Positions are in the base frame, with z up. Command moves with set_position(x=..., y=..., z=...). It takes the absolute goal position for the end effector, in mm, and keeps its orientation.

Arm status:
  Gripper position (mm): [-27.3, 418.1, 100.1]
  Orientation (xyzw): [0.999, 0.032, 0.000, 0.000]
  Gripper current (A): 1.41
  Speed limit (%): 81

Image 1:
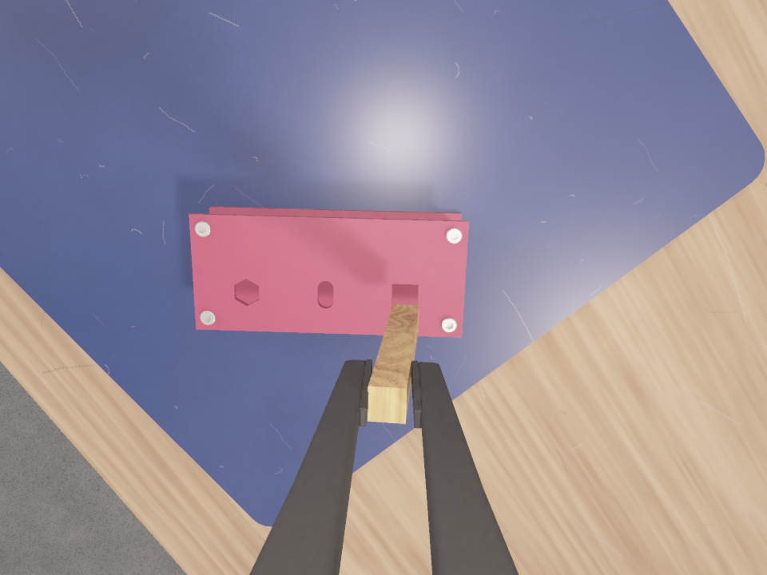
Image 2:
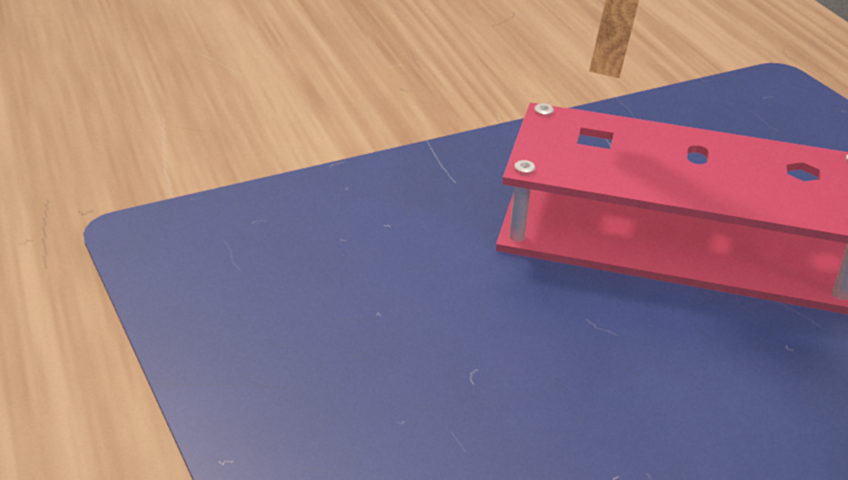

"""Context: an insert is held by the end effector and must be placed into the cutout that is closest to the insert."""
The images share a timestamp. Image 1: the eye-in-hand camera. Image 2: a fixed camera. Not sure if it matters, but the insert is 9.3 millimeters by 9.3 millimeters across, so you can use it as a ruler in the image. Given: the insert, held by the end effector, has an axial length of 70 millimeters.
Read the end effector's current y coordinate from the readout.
418.1 mm
